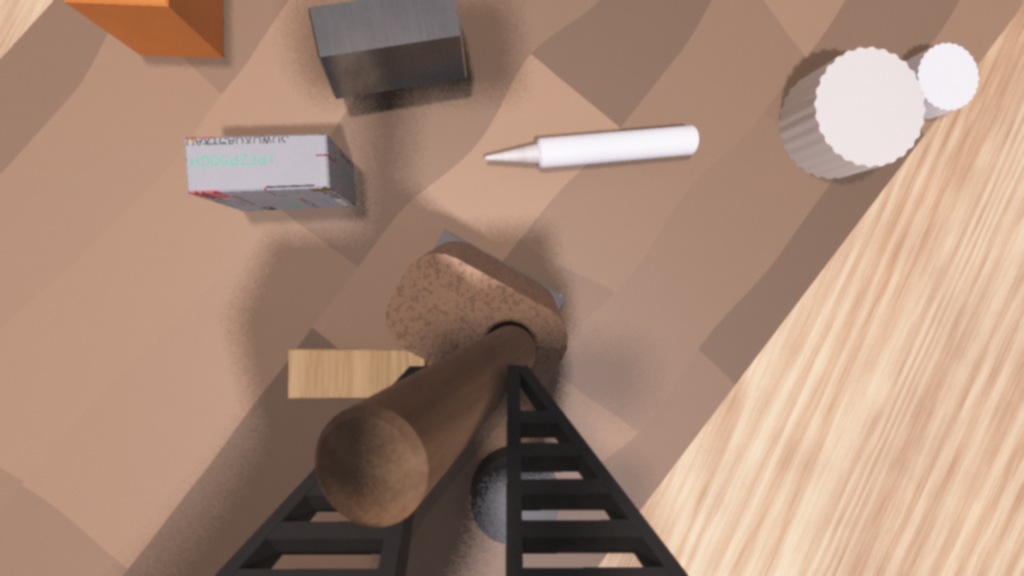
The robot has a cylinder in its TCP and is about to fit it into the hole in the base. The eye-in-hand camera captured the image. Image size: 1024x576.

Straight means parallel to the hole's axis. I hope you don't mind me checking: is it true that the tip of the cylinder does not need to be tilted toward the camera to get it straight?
No
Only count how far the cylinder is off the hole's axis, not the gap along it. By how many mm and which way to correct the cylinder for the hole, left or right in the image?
1 mm left
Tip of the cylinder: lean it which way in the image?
Left
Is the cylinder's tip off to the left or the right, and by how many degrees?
The right, 12°
